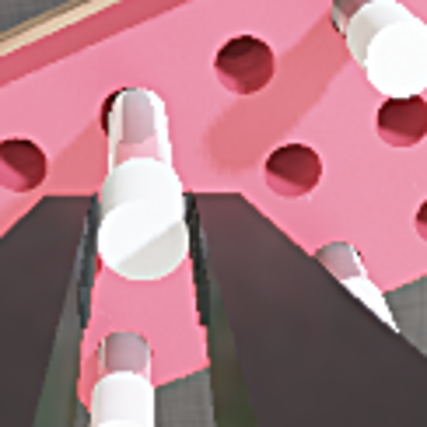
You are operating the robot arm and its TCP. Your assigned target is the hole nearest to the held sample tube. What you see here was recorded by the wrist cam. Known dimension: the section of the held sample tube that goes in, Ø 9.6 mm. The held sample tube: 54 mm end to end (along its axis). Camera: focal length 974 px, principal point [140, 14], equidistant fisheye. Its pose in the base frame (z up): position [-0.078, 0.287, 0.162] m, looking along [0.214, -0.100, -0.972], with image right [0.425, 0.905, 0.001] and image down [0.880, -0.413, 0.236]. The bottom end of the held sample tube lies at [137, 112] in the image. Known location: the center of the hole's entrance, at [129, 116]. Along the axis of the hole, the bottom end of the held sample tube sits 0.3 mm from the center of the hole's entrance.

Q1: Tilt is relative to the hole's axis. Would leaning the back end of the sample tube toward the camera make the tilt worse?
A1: Yes
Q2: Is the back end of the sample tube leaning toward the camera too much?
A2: Yes
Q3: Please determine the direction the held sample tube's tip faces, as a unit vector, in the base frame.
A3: [0.02, -0.02, -1.00]
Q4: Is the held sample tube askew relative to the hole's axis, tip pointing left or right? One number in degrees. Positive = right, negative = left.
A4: -1
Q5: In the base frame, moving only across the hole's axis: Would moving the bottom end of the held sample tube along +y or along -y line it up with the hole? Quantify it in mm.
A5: -y, 1.7 mm
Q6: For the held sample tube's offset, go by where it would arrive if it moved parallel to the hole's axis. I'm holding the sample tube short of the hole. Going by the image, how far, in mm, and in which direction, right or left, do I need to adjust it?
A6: 1.5 mm, left
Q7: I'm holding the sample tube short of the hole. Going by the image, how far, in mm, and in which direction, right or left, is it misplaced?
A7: 1.5 mm, right
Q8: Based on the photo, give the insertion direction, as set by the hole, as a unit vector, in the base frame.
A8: [0.00, 0.00, -1.00]
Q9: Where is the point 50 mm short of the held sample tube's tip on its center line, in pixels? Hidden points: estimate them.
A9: [143, 229]
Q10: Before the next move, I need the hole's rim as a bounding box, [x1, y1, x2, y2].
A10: [99, 87, 159, 144]
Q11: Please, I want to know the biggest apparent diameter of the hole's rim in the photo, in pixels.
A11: 61 px
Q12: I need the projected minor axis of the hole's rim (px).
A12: 57 px
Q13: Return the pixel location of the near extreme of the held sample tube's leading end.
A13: [138, 89]
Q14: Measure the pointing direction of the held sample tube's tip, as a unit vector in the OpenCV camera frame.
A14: [-0.02, -0.21, 0.98]
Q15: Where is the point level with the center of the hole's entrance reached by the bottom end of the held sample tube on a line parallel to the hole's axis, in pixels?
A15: [137, 111]
